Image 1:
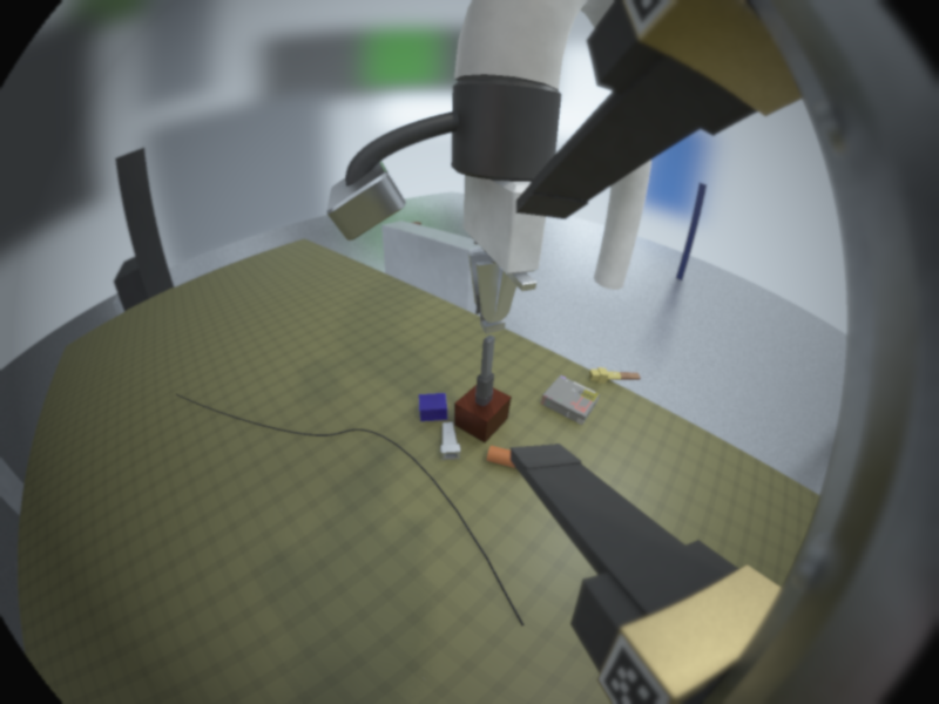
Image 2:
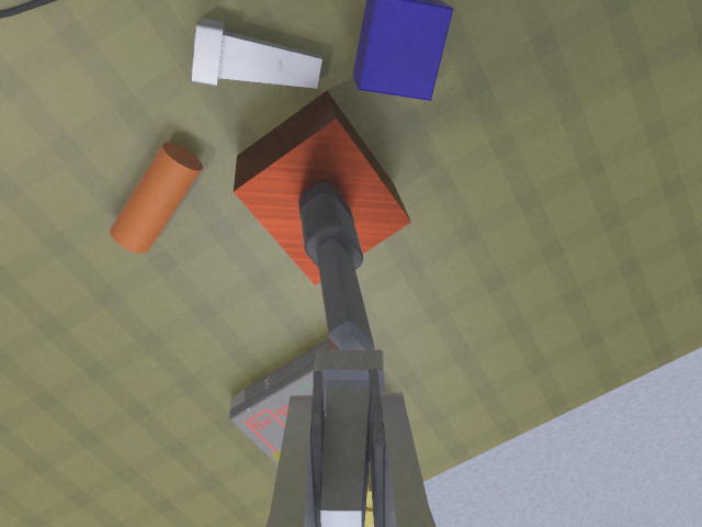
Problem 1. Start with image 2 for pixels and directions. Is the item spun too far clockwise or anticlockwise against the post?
clockwise
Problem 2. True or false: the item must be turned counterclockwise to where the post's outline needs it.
True
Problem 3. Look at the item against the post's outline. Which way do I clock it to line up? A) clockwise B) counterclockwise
B
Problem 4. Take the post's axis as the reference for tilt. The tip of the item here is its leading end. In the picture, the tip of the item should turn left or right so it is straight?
left
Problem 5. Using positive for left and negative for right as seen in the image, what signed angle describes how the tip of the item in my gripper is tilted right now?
-8°
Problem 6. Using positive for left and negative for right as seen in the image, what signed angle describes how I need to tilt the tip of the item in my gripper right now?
8°
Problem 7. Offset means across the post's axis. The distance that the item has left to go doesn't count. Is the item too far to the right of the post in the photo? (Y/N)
N
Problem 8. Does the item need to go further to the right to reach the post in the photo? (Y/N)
Y
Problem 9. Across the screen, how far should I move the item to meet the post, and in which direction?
2.1 mm to the right
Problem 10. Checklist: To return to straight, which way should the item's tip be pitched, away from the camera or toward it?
The tip should be pitched 8° toward the camera.
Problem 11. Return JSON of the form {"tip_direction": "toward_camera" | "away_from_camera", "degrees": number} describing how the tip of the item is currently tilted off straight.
{"tip_direction": "away_from_camera", "degrees": 8}
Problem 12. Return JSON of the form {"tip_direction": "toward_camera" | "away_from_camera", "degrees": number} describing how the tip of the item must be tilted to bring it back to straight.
{"tip_direction": "toward_camera", "degrees": 8}
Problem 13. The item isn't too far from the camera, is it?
Yes, it is.
